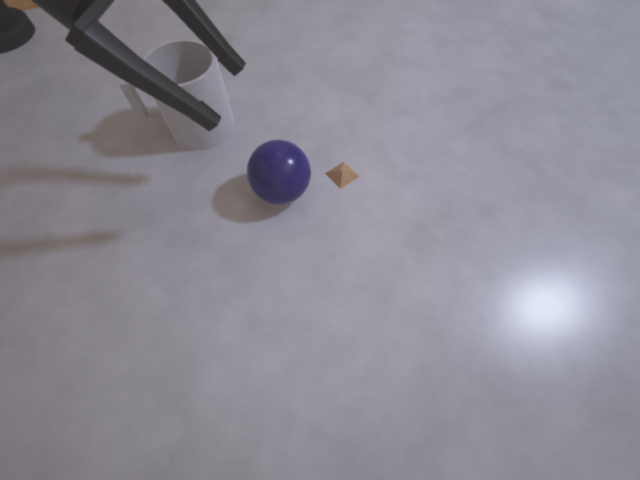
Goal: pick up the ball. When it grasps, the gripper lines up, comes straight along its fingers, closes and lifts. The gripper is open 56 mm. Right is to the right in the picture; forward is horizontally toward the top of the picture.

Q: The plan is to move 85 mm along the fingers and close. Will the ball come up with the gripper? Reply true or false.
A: false
